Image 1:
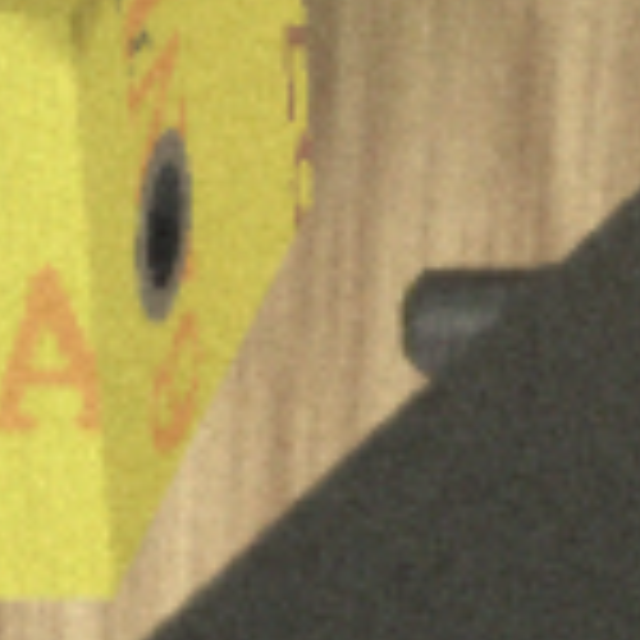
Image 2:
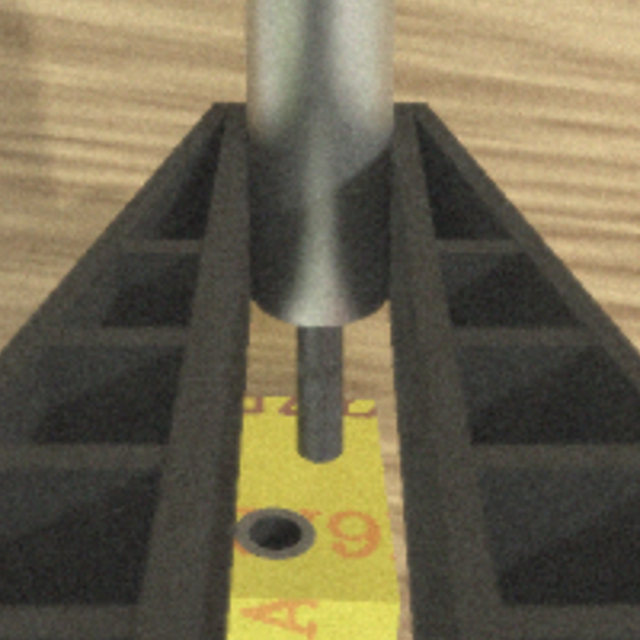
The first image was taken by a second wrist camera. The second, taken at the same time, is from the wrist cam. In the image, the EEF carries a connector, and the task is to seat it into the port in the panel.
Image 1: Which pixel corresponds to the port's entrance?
x=163, y=225
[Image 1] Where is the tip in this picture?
x=409, y=322
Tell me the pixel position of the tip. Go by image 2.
x=319, y=453
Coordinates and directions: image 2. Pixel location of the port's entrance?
x=275, y=533
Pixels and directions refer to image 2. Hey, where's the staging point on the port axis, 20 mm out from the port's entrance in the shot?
x=291, y=301
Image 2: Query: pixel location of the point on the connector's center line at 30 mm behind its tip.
x=319, y=78
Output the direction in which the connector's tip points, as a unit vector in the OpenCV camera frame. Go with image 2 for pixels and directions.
[0.00, 0.92, 0.39]
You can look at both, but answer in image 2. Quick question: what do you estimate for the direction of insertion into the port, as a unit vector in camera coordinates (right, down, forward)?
[-0.07, 0.93, 0.35]
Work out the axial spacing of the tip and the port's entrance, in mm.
8 mm
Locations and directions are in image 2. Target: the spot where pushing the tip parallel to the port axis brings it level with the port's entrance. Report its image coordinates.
x=312, y=543
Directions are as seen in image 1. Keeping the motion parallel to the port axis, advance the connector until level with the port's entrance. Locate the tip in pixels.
x=159, y=319
